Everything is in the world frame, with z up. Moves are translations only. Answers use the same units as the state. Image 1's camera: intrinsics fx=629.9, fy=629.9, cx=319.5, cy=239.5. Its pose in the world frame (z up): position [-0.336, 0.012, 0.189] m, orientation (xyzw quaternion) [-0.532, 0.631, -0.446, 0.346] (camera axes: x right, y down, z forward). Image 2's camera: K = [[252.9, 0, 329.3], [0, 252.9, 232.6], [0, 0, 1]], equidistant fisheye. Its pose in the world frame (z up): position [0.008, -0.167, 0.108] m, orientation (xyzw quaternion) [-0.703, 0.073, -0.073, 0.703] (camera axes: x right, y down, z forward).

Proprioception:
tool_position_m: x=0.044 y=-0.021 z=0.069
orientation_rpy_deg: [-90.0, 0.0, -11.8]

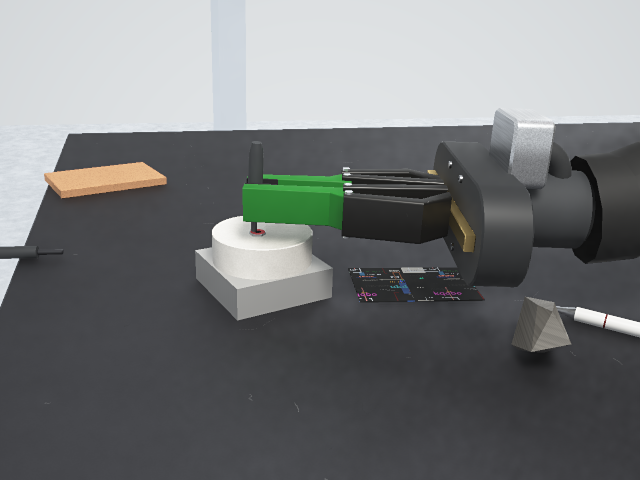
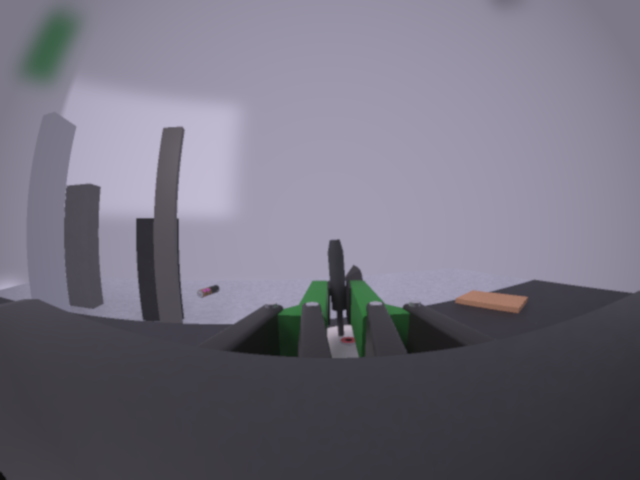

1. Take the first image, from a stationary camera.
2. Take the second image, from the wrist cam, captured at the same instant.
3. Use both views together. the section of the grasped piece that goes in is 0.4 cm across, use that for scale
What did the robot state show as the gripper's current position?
x=0.044 y=-0.021 z=0.069
